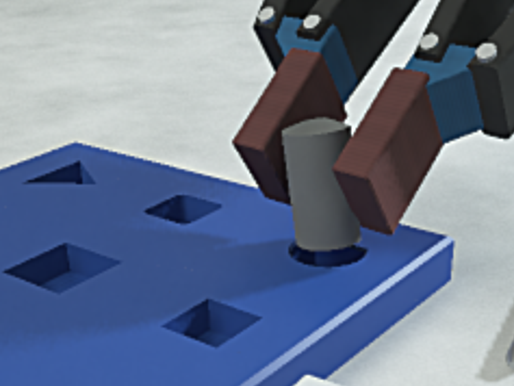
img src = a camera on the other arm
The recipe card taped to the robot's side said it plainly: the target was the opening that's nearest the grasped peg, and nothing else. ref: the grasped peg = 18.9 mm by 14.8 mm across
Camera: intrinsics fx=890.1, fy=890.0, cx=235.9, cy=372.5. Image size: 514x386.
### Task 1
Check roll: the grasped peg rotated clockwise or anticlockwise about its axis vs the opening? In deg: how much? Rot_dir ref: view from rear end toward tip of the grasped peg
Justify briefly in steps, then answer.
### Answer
Across its tip, its midline runs from (305, 244) to (355, 231)
Matched to the opening, that would run from (315, 247) to (345, 229)
So it's rolled about 32° clockwise
So: 32 degrees clockwise
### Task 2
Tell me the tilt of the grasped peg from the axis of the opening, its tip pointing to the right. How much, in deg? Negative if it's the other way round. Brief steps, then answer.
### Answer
Tip at (330, 238)
30 mm back along its center line: (318, 126)
If it were straight, that would be at (333, 128)
The difference has a component of 14.6 px to the left
At about 3.97 px/mm, that's 14.6 / 3.97 = 3.7 mm
Its rear end leans asin(3.7 / 30) = 7° that way, so its tip points to the right
So: 7
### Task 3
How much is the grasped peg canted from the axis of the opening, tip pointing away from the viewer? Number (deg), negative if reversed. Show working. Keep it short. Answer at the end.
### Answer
If it were straight, the grasped peg would be seen about 66° from end-on
It's seen about 71° from end-on
Its rear end leans 71 - 66 = 5° away from the viewer, so its tip points toward the viewer
So: -5
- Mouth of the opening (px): (327, 249)
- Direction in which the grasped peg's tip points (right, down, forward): [0.15, 0.88, 0.45]
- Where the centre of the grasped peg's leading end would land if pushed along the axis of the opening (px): (330, 247)
